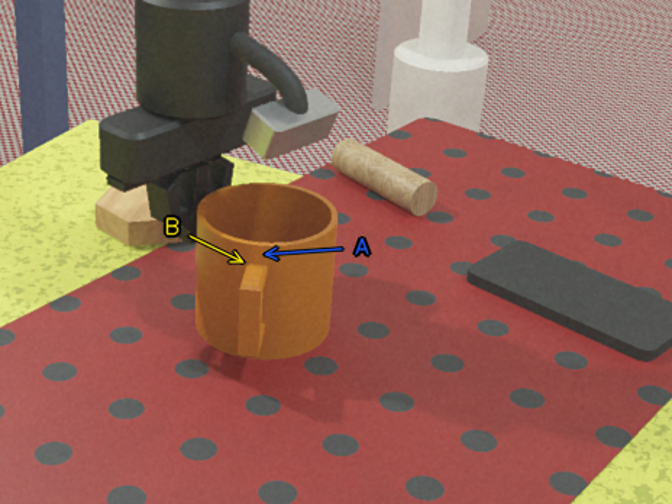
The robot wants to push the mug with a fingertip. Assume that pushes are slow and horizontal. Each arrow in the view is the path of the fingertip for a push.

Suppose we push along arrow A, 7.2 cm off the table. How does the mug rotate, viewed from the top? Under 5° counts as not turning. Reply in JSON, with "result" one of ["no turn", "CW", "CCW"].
{"result": "CW"}
